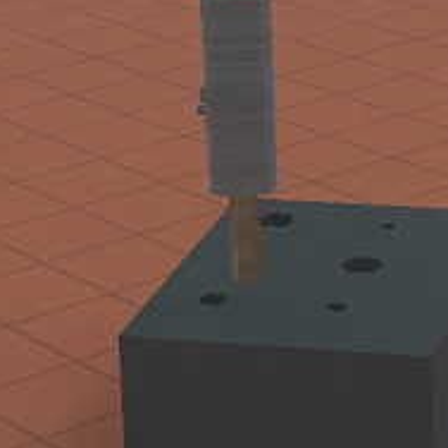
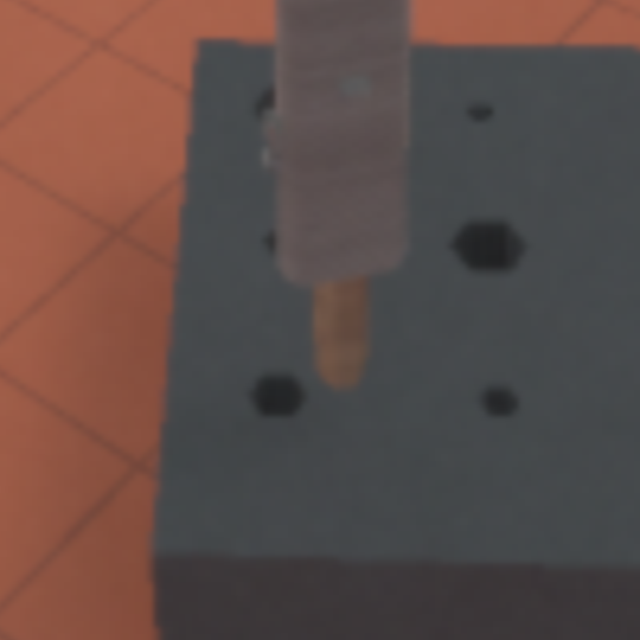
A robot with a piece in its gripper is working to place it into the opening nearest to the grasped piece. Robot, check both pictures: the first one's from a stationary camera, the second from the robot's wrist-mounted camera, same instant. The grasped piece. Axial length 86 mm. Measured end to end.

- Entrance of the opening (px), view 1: (214, 299)
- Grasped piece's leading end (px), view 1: (246, 280)
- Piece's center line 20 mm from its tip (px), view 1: (241, 147)
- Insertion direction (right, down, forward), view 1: [0.02, 0.97, 0.25]
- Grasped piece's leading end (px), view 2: (340, 375)
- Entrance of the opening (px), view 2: (277, 395)
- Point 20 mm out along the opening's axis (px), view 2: (274, 223)
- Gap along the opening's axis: 3.4 mm
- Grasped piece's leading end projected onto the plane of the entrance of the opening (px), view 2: (340, 403)
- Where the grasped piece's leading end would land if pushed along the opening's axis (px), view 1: (247, 303)
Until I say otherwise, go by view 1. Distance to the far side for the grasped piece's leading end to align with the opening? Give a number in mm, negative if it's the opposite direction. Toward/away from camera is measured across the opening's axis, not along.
2.2
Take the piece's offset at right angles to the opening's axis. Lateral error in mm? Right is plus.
4.7 mm
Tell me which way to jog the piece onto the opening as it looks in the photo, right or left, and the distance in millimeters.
Left, 4.7 millimeters
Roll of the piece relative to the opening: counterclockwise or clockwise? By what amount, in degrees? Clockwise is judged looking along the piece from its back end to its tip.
Unclear from this view: probably between 1 degree counterclockwise and 36 degrees counterclockwise. A closer look or another angle would help.
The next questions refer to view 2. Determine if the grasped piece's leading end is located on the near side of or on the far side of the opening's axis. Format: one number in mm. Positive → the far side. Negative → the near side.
-0.8
